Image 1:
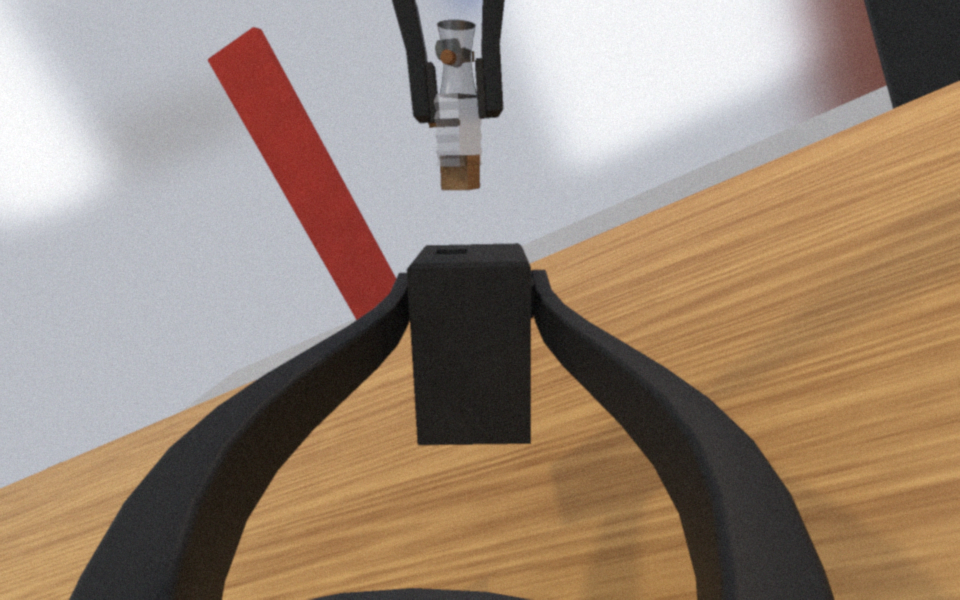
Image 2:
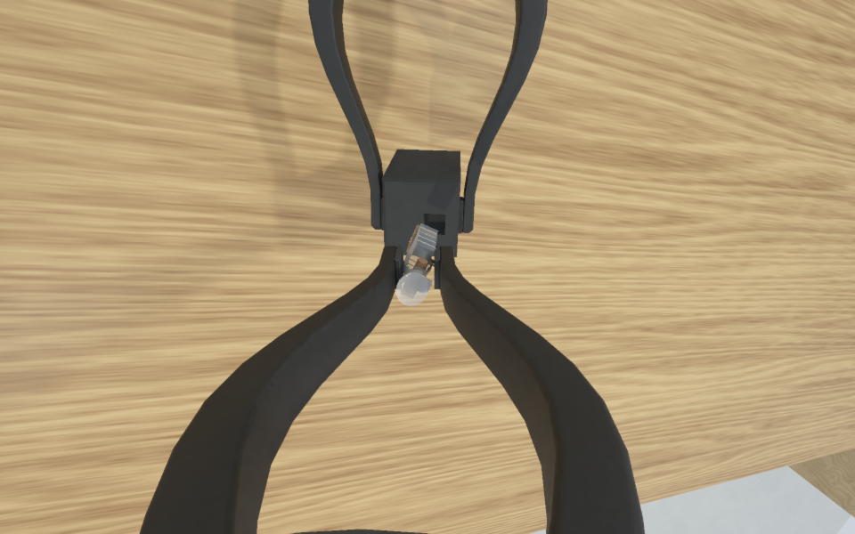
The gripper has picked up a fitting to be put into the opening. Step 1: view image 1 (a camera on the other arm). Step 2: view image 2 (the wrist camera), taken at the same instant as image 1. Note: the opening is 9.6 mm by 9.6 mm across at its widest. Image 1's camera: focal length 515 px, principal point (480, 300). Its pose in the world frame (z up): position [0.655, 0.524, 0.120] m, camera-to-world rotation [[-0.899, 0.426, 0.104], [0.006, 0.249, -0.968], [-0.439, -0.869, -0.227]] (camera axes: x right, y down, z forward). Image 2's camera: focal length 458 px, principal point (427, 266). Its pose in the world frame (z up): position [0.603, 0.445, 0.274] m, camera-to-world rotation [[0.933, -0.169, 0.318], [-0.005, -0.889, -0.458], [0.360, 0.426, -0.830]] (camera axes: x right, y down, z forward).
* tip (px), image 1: (460, 189)
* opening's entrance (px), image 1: (451, 251)
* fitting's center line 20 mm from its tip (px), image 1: (458, 116)
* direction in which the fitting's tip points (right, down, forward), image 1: [0.02, 0.96, 0.27]
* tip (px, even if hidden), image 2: (422, 237)
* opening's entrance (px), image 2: (434, 224)
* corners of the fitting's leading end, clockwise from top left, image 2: (417, 224), (436, 233), (428, 250), (409, 242)
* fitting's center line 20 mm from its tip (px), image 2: (418, 258)
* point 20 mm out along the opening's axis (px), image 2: (431, 243)
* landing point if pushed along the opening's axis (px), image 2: (425, 220)
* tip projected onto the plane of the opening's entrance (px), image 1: (462, 252)
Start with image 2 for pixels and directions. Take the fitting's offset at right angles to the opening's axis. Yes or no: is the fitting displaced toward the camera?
Yes
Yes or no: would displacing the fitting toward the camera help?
No
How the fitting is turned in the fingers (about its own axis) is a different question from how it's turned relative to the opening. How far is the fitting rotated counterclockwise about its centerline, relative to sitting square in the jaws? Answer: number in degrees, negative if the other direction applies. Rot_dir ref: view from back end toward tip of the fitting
-24
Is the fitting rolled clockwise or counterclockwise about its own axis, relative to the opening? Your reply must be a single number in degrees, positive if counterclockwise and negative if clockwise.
-23
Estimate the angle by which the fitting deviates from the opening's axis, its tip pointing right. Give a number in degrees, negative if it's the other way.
1
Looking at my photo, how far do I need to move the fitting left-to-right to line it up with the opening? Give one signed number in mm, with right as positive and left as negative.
+4 mm
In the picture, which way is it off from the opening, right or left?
left
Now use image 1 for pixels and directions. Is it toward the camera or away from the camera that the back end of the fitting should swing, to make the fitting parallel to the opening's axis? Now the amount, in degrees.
1° away
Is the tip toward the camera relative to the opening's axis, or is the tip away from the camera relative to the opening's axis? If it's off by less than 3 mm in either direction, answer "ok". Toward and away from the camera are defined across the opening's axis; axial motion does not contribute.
ok
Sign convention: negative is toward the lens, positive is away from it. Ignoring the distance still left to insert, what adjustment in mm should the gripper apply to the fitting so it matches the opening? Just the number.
2
